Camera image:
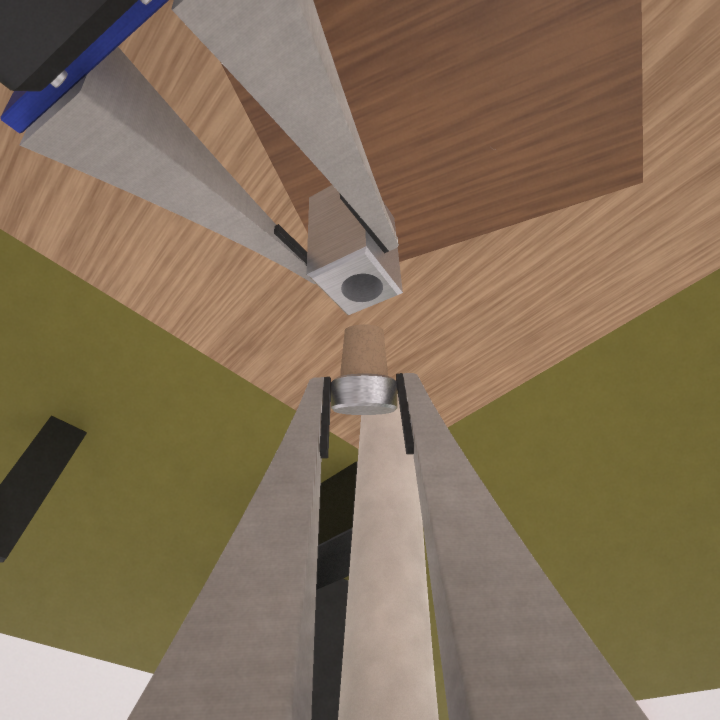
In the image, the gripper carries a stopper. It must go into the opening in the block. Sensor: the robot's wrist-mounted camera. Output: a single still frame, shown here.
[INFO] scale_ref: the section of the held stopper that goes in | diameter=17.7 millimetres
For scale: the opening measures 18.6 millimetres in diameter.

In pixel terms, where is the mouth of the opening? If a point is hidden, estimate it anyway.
(362, 288)
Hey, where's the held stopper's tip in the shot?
(364, 330)
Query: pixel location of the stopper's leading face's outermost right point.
(383, 330)
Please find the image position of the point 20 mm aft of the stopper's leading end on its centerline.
(364, 381)
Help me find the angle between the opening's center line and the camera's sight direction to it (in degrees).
48
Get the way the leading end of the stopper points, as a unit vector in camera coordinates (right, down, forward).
[0.00, -0.97, 0.25]
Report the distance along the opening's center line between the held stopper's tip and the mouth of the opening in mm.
31.4 mm
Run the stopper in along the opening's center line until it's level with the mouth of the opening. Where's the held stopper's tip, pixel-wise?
(360, 271)
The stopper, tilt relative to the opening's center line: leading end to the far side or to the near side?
near side
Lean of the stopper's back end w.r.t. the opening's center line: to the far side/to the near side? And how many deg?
19° to the far side
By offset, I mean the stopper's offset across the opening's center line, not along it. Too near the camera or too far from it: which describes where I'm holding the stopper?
Too near the camera.
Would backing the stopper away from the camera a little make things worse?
No
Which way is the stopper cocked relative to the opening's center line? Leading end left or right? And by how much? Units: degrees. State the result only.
3° right
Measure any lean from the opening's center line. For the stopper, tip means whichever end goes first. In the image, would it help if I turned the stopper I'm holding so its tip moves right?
No
